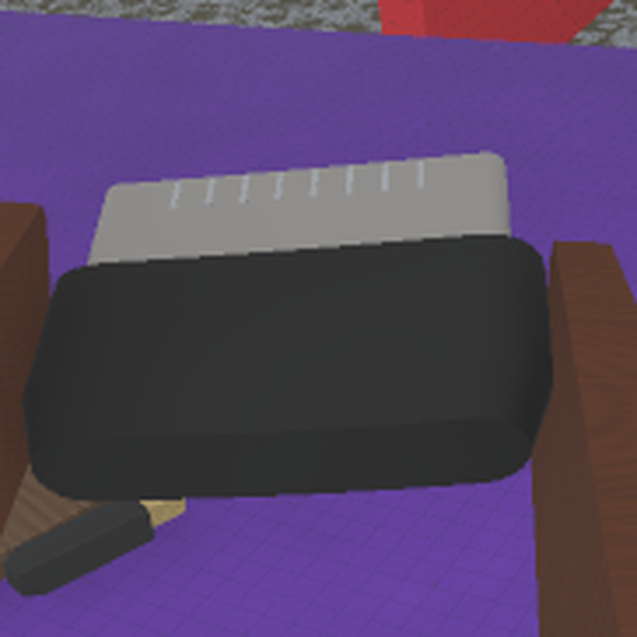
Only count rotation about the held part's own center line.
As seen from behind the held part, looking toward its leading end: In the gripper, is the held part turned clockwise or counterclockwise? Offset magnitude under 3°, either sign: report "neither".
Counterclockwise

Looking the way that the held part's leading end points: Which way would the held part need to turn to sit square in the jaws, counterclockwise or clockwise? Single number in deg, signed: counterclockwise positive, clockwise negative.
-10

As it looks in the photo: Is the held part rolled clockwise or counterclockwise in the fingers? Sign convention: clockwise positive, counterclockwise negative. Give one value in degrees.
-10
